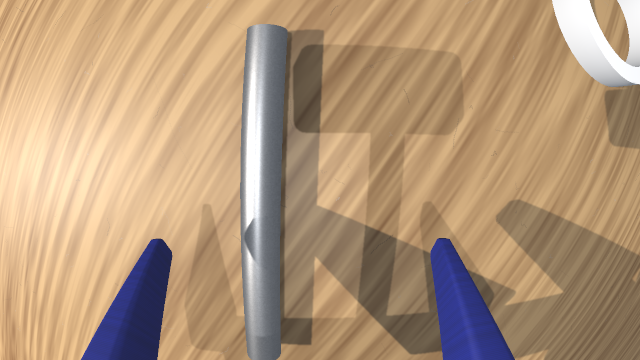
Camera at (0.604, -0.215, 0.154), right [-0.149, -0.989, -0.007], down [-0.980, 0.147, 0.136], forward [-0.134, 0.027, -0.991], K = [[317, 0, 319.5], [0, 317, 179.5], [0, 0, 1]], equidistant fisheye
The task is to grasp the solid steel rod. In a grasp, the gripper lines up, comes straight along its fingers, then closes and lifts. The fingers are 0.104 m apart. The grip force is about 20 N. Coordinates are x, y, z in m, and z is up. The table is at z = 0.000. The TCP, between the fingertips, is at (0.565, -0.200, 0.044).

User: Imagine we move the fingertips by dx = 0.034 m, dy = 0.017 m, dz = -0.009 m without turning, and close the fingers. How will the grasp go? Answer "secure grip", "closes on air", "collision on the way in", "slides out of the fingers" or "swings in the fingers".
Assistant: closes on air

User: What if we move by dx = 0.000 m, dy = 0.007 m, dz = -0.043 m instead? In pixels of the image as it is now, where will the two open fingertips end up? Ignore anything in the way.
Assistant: (192, 220) and (392, 219)

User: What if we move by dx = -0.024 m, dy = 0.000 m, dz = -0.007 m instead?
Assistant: (188, 290) and (430, 290)
